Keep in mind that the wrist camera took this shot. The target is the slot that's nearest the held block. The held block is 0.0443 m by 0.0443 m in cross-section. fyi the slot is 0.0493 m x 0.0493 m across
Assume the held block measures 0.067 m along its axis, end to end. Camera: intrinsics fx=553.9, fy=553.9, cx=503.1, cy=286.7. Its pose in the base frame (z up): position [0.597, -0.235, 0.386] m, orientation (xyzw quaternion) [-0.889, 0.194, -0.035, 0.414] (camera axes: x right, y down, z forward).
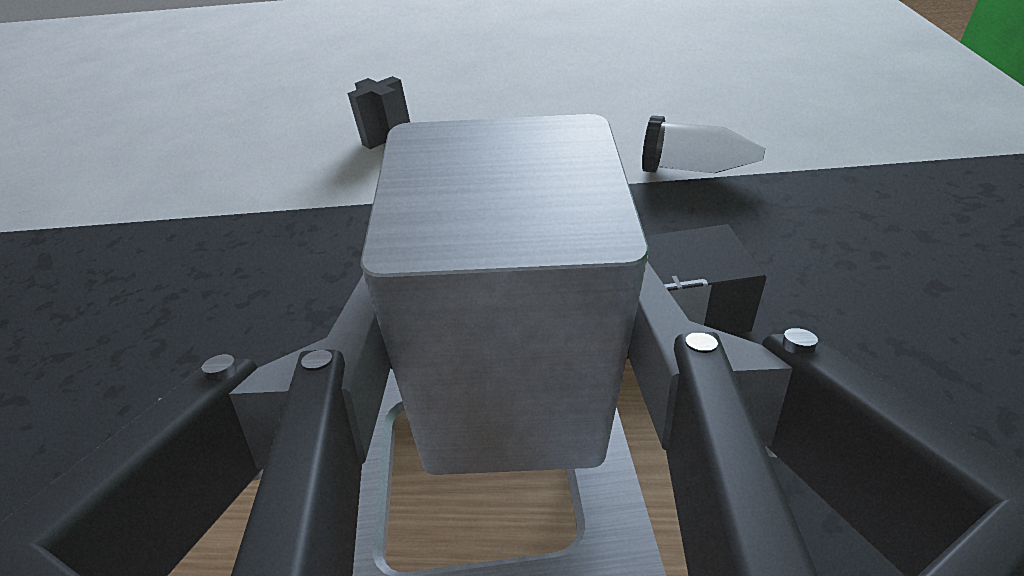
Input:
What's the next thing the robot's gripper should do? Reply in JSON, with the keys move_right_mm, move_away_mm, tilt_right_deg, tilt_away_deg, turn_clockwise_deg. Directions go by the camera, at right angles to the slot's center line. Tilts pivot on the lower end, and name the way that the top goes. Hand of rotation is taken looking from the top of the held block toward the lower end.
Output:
{"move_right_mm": -13.2, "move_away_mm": -7.6, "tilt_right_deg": -3, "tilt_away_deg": 6, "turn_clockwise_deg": -4}
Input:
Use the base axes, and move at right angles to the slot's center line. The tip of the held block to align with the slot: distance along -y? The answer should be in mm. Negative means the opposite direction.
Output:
4.7
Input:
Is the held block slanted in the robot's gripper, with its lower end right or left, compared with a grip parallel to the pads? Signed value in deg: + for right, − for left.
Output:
0.0
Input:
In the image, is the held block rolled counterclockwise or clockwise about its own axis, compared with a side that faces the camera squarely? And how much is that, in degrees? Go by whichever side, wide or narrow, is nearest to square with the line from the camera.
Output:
0.0°
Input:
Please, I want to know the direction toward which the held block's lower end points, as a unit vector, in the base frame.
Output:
[-0.03, 0.11, -0.99]
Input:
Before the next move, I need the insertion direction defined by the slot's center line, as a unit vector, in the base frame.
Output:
[0.00, 0.00, -1.00]
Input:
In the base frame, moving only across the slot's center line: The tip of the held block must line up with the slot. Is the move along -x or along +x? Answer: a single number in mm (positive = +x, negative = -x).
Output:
-14.5
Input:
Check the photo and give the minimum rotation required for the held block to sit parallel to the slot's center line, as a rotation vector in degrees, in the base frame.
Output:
[-6, -1, 0]
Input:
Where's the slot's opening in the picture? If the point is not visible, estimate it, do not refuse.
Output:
(475, 466)
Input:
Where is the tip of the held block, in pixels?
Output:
(510, 392)
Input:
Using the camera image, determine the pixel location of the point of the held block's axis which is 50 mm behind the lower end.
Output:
(504, 252)
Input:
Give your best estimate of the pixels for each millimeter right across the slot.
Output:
3.7
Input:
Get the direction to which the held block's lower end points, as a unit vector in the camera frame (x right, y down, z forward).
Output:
[0.03, 0.69, 0.72]
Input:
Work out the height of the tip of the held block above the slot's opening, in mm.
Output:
19.0 mm
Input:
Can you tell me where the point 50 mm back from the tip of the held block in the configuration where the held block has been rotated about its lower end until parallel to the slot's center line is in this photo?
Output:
(488, 239)
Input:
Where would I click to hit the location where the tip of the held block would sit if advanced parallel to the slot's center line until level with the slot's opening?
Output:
(516, 433)
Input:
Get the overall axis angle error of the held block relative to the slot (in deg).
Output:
6.3°
